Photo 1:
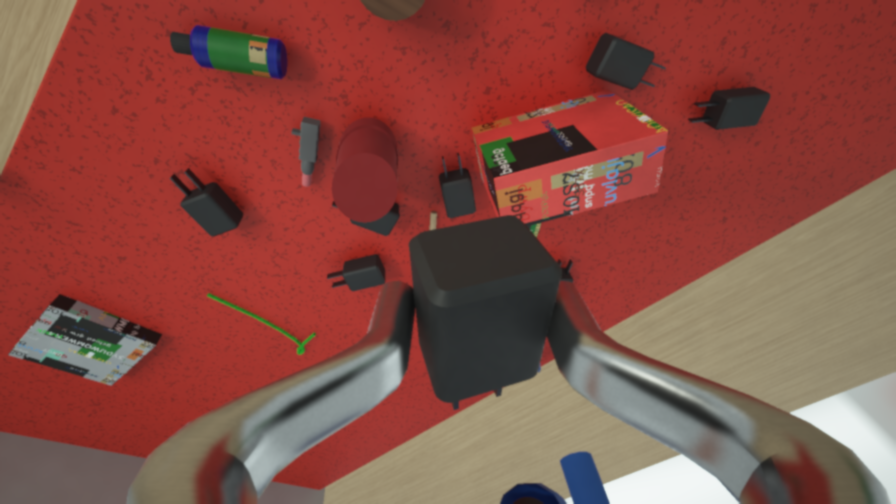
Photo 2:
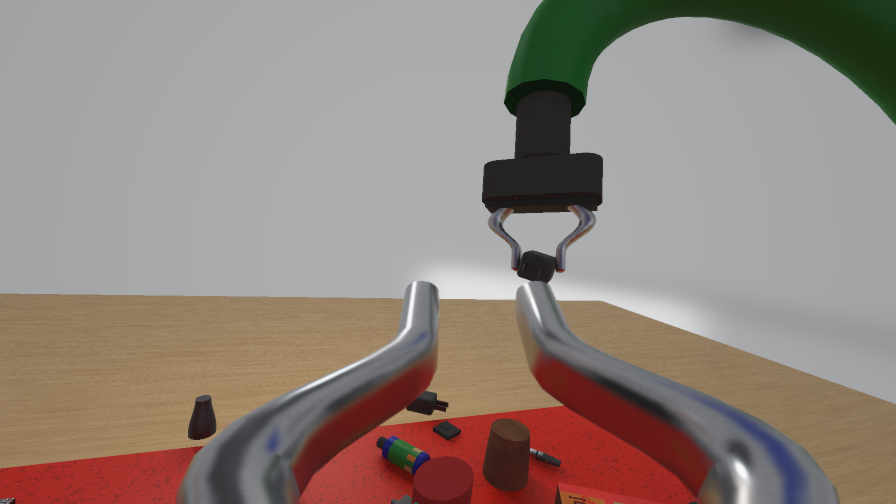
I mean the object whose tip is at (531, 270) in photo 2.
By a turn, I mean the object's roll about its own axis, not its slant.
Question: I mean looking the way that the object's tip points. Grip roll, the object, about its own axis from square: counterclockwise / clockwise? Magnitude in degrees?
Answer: 17.4 deg counterclockwise
